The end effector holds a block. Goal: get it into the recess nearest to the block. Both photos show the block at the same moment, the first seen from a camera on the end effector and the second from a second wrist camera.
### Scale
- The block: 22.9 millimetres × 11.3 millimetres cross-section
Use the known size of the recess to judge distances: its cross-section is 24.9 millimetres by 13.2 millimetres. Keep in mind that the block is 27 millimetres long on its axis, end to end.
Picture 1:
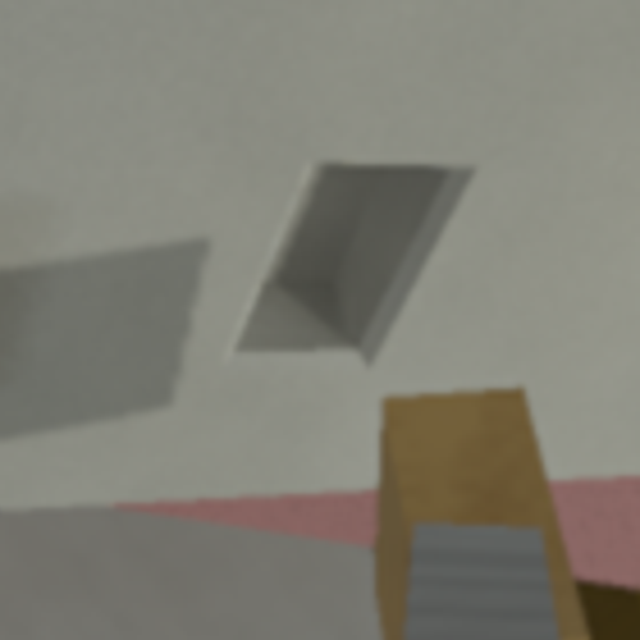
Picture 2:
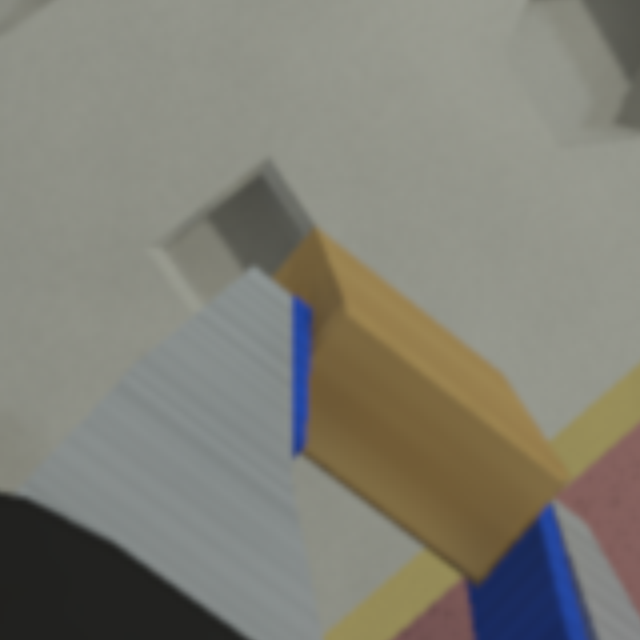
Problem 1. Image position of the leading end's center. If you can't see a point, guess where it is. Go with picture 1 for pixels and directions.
(443, 486)
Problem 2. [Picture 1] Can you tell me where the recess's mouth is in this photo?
(341, 275)
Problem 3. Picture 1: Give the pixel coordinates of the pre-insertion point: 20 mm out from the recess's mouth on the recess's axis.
(407, 452)
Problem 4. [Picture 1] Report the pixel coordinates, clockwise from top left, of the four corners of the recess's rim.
(318, 174), (457, 178), (361, 361), (236, 364)
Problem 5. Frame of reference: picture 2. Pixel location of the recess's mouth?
(278, 302)
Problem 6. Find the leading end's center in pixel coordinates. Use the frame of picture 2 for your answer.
(371, 345)
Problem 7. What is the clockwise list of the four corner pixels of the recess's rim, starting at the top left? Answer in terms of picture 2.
(165, 250), (265, 174), (385, 350), (292, 426)
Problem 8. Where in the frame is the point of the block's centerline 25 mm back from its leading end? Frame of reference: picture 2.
(410, 441)
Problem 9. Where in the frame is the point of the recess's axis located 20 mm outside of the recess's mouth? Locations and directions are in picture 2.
(346, 351)
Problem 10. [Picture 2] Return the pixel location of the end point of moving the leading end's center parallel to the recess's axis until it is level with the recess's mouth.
(285, 286)
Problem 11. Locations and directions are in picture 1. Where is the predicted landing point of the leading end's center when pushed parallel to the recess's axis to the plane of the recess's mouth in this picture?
(360, 268)
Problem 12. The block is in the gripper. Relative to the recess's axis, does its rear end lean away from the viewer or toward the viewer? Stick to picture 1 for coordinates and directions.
toward
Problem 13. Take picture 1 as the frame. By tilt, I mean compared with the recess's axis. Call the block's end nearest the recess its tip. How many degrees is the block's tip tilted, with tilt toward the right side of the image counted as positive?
6.8°
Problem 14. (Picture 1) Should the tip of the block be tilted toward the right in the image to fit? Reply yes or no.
no
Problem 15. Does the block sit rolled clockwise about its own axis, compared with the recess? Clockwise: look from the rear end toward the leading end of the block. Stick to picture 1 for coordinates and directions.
no
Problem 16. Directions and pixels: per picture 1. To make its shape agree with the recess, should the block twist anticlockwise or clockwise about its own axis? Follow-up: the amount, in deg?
clockwise, 16.7°
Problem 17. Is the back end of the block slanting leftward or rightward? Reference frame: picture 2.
It slants leftward.
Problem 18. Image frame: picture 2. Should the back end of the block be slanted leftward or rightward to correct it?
It should be slanted rightward.
